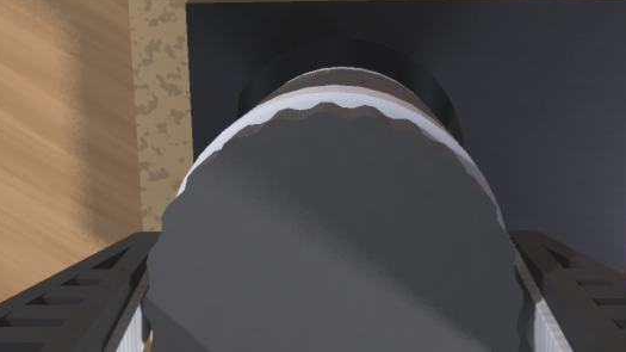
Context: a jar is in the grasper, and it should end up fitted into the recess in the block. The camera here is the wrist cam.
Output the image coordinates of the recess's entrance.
(342, 155)

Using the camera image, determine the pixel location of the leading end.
(343, 172)

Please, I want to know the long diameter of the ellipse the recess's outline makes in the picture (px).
241

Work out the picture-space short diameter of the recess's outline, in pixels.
227

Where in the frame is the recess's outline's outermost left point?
(223, 155)

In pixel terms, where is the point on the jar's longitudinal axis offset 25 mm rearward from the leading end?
(340, 197)

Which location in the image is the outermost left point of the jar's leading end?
(247, 172)

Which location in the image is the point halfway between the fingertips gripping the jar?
(335, 252)

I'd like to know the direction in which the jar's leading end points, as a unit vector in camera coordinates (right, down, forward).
[0.07, 0.00, 1.00]

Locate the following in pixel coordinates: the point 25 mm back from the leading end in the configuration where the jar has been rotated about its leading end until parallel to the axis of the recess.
(343, 224)

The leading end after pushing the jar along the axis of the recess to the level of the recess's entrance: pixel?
(342, 161)

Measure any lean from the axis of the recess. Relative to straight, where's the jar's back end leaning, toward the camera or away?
It's leaning toward the camera.

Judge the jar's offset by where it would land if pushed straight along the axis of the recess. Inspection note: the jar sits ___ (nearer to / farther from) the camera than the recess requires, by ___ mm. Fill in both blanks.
Farther from, 1.3 mm

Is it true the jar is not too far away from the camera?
No

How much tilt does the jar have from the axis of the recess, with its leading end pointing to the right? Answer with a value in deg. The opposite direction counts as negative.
1
